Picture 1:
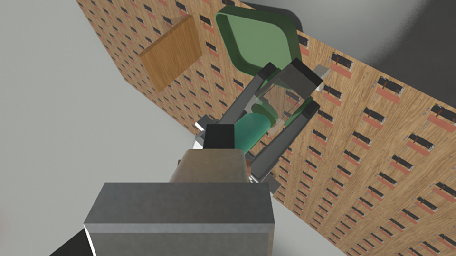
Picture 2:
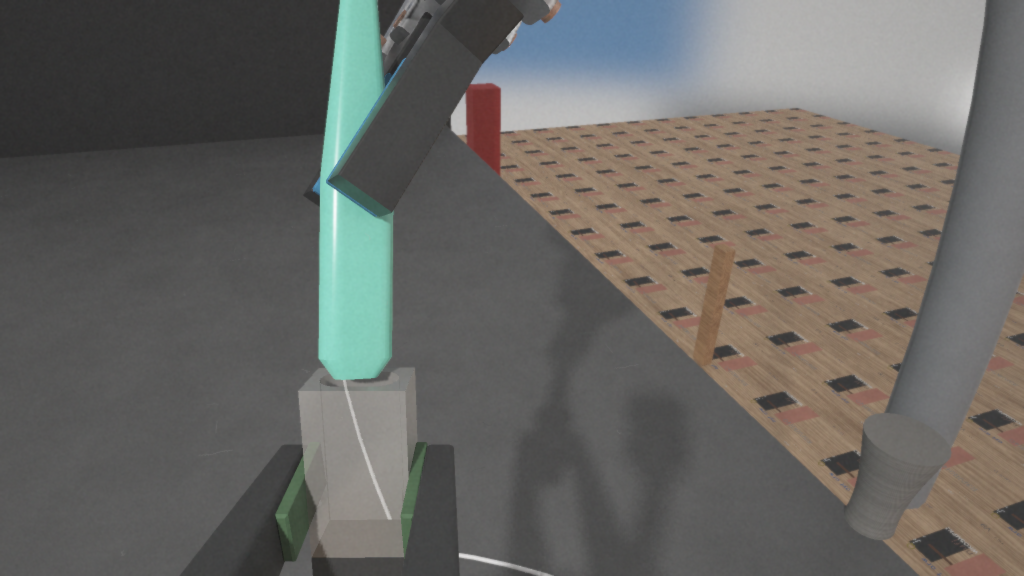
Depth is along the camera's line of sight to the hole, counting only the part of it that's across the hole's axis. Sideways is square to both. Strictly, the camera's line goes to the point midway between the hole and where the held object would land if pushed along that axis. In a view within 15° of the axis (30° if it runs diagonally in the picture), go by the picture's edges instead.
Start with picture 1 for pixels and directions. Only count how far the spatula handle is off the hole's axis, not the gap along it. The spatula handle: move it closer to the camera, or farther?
Closer

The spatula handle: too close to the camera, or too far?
Too far

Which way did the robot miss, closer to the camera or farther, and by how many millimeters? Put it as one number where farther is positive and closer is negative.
+2 mm

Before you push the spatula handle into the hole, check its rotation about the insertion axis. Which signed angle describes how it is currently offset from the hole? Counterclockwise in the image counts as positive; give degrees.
+30.6°

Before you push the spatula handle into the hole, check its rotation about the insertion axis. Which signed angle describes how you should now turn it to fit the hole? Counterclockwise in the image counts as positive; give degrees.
-30.6°

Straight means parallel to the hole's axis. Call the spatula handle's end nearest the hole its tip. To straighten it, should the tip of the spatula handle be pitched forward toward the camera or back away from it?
The tip should be pitched forward toward the camera.

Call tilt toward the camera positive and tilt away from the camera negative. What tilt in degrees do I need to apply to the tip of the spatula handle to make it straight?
+12.9°

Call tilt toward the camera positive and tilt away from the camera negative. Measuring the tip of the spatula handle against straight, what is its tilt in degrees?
-12.9°
